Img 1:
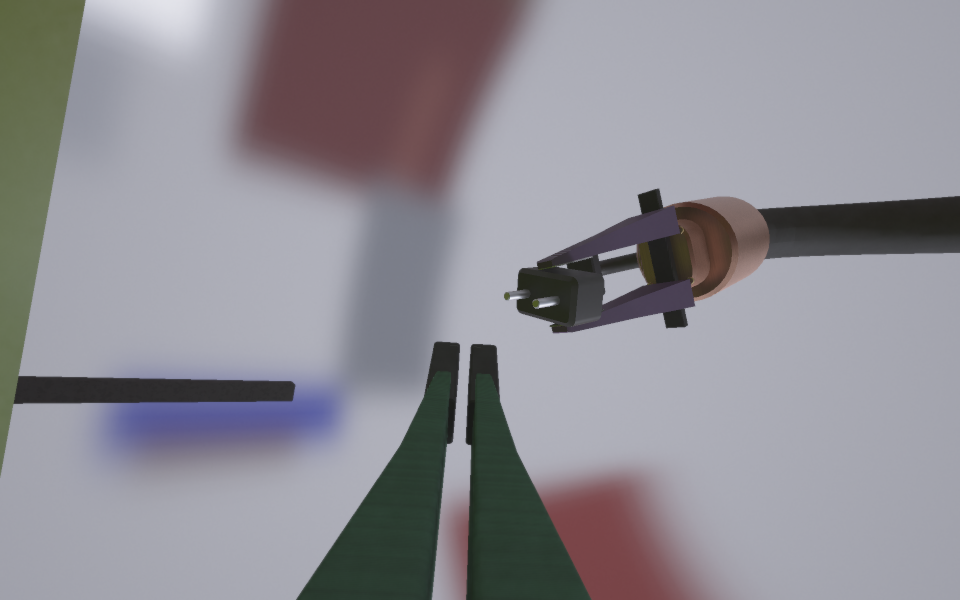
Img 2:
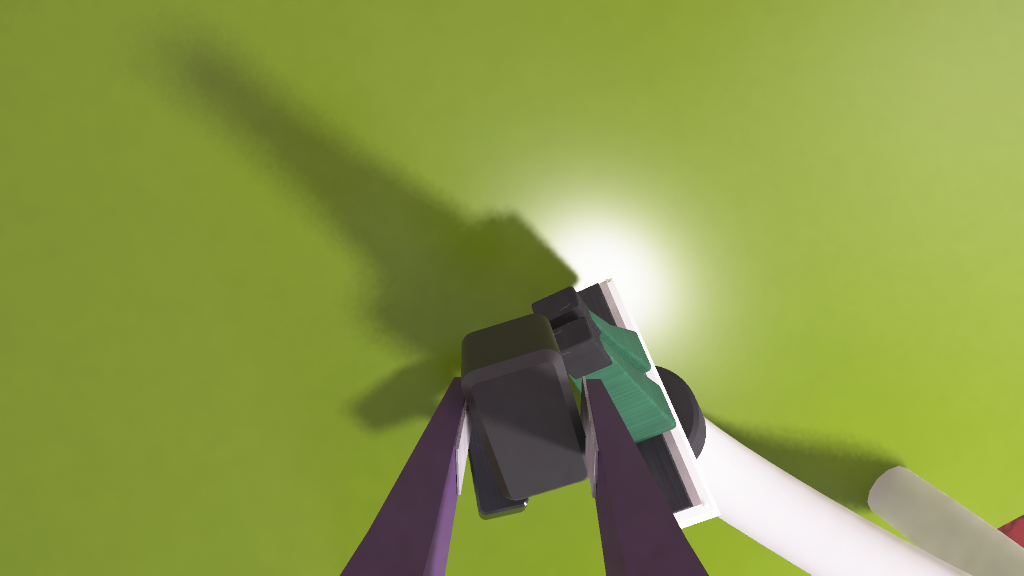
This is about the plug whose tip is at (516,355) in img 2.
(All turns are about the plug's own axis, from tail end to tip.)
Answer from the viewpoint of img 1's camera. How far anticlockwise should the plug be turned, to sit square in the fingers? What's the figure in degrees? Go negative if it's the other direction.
17
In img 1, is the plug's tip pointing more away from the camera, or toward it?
toward
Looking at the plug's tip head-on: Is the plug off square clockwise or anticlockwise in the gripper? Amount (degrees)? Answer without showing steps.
clockwise, 17 degrees
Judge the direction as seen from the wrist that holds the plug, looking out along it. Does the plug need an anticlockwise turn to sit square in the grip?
no
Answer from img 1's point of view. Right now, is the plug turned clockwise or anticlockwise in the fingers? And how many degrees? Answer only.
clockwise, 17 degrees
